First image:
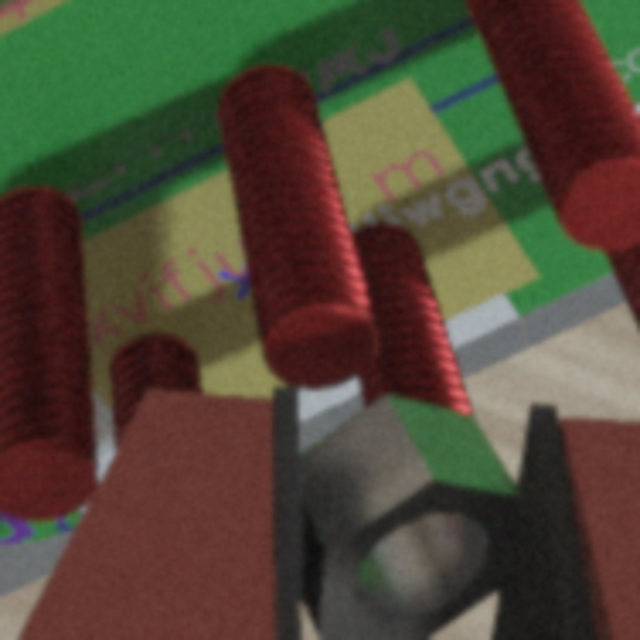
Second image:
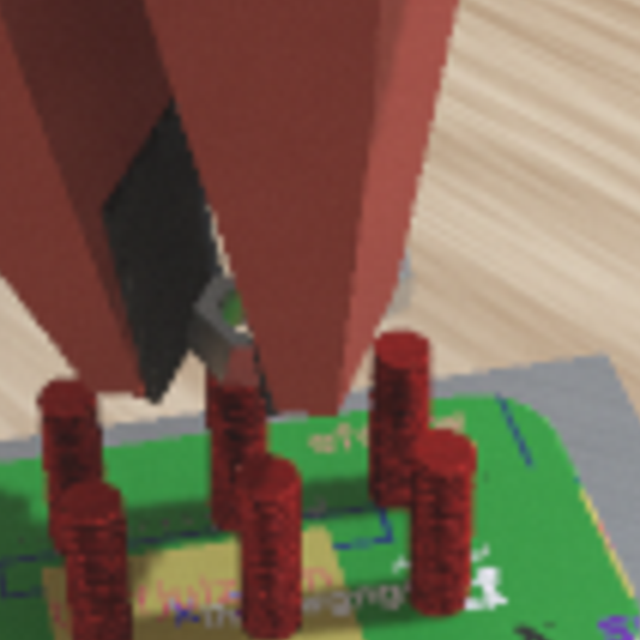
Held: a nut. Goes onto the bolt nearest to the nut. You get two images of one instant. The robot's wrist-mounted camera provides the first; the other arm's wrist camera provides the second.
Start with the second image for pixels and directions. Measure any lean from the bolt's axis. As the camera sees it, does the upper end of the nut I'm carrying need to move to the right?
No

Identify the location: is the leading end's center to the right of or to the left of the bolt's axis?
Right

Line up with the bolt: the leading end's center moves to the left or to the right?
Left

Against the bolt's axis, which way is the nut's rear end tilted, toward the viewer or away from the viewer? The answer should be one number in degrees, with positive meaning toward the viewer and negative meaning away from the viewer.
3

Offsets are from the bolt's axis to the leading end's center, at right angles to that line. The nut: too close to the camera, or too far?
Too close

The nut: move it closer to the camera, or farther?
Farther
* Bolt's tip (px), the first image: (321, 351)
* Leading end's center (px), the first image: (374, 477)
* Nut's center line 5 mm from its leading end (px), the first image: (420, 566)
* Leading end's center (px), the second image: (242, 350)
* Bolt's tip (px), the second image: (235, 370)
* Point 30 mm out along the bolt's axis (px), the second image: (227, 109)
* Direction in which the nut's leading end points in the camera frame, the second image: [-0.14, 0.76, 0.63]
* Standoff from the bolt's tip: 5.2 mm
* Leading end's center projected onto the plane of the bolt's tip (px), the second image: (243, 392)
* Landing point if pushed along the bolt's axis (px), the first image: (353, 389)
